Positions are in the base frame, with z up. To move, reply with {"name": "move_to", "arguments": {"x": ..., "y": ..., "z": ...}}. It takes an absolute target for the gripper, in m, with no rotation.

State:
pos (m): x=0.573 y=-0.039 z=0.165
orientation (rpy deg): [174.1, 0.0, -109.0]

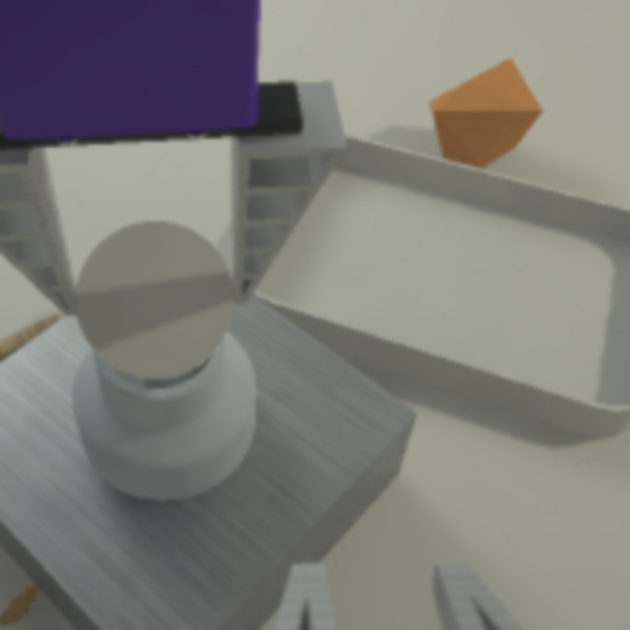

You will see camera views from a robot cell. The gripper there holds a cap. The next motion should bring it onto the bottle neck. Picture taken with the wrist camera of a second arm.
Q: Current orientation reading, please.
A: [174.1, 0.0, -109.0]

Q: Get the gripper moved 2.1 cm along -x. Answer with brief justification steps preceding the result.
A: Now at x=0.573 y=-0.039 z=0.165
Move by x=-0.021 y=0.000 z=0.000
x: 0.573 - 0.021 = 0.552
y: -0.039 + 0.000 = -0.039
z: 0.165 + 0.000 = 0.165
So: {"name": "move_to", "arguments": {"x": 0.552, "y": -0.039, "z": 0.165}}
